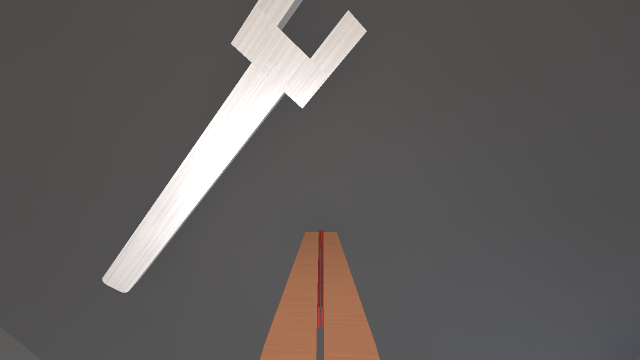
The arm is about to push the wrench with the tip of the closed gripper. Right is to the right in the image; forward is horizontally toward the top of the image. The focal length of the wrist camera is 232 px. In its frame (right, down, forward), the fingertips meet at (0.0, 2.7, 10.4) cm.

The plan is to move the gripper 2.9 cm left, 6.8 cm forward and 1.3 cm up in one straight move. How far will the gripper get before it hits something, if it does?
All the way

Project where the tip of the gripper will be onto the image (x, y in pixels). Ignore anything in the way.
(218, 73)

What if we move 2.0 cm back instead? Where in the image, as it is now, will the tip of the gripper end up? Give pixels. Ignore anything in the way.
(320, 272)
